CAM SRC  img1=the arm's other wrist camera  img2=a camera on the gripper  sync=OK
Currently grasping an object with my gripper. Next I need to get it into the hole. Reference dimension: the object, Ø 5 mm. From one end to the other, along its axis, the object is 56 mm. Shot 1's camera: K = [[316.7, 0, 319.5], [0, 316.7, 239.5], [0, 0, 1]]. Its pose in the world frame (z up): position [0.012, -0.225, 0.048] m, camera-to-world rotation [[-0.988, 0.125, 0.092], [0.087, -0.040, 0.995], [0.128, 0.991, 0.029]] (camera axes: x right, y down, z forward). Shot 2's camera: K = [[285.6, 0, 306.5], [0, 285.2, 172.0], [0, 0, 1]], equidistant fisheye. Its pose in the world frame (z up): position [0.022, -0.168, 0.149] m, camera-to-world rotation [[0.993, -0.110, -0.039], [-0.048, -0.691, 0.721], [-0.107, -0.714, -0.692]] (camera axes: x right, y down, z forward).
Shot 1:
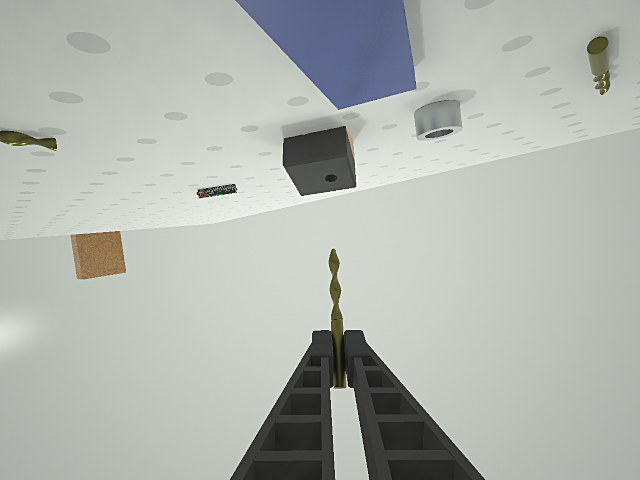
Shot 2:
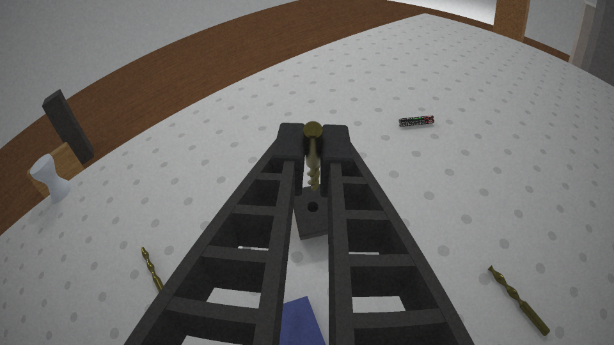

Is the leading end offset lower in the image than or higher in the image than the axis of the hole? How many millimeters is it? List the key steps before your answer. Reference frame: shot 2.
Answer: Leading end at (313, 185), hole at (312, 206)
Gap along the axis ≈ 39.0 mm
Pushed straight in, it lands at (312, 205)
Its miss has a component of 1.4 px up in the image
Scale that way ≈ 1.7 px/mm
Offset = 1.4 / 1.7 = 0.8 mm
Final answer: higher, 0.8 mm
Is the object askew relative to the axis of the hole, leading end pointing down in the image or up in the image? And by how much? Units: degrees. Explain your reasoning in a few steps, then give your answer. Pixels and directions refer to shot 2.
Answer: Leading end at (313, 185)
50 mm back along its center line: (313, 139)
If it were straight, that would be at (314, 133)
The difference has a component of 5.5 px down in the image
At about 3.24 px/mm, that's 5.5 / 3.24 = 1.7 mm
Its rear end leans asin(1.7 / 50) = 2° that way, so its leading end points up in the image
Final answer: up, 2°
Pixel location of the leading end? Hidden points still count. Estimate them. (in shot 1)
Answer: (333, 250)
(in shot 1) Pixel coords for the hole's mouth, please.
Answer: (331, 178)
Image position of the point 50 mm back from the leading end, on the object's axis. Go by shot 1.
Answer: (339, 370)
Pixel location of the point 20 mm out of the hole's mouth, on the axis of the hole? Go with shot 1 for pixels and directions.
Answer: (332, 213)
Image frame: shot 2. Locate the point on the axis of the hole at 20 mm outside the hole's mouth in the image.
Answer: (313, 198)
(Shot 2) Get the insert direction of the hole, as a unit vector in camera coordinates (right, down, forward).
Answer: [0.01, 0.33, 0.94]
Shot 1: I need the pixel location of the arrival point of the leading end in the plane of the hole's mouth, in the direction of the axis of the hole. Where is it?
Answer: (331, 179)
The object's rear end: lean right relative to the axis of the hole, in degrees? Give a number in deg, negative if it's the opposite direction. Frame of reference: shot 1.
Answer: 1
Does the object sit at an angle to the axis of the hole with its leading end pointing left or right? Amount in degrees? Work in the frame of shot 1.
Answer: left, 1°
